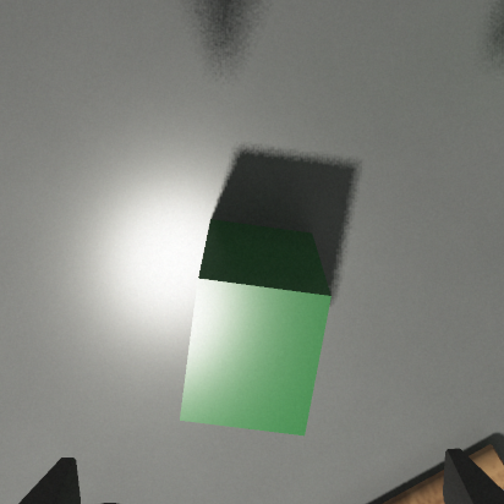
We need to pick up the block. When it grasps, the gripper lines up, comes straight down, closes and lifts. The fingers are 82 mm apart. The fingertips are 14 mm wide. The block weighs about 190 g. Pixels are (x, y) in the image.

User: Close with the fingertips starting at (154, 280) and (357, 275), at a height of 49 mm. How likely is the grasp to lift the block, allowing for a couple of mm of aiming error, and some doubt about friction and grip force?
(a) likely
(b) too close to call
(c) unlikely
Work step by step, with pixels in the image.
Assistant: Way in: clear.
The fingers overlap it by 26 mm from their tips.
Width at the pads: 50 mm
Once gripped, the pads press on it about 5° from head-on.
Weight: about 190 g
Center of mass: (252, 316), 24 mm horizontally from the middle of where it's gripped
The pads can hold that.
Answer: a
